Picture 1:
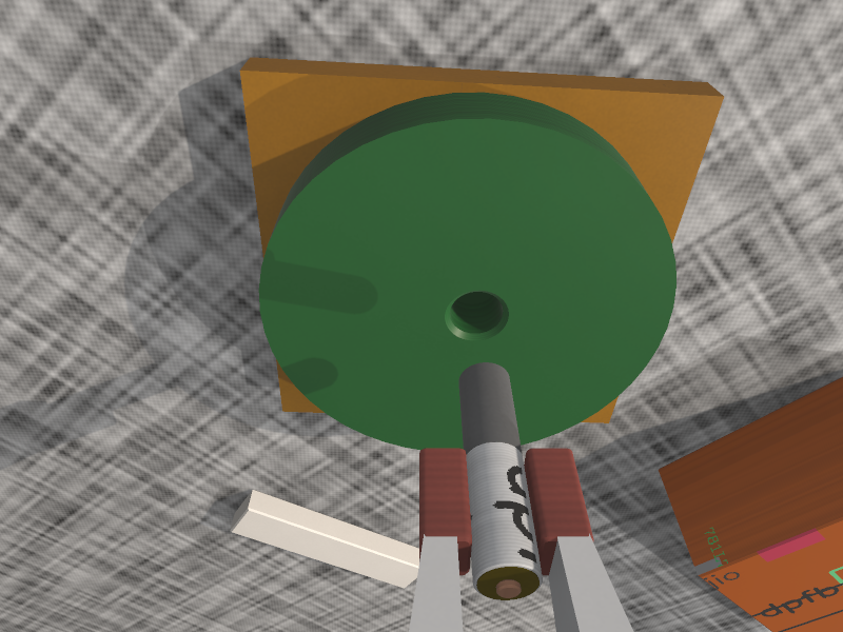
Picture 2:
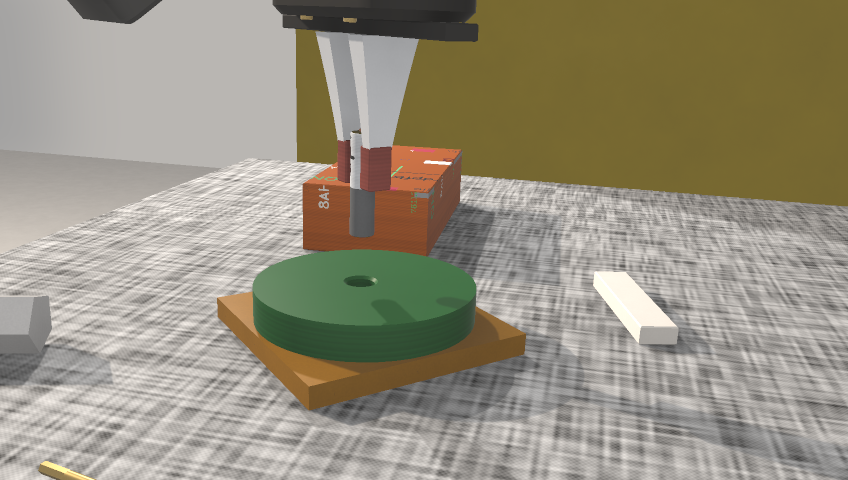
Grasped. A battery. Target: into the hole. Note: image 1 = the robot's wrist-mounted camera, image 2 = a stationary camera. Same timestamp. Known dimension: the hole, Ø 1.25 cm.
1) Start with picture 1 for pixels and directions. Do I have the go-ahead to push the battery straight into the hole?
Yes. It's lined up and straight, so push it straight in.
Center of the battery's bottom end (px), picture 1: (484, 379)
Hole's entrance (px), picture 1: (476, 316)
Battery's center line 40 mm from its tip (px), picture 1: (505, 559)
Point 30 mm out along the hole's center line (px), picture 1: (487, 411)
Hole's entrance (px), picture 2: (360, 281)
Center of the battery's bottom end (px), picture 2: (361, 234)
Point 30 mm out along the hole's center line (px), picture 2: (361, 214)
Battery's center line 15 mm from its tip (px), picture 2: (362, 200)
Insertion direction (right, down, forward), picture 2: [-0.04, 0.96, 0.28]
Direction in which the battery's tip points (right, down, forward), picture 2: [-0.04, 0.96, 0.27]
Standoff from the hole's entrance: 21.0 mm
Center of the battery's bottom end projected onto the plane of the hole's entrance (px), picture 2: (361, 280)
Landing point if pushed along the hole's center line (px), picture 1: (476, 317)
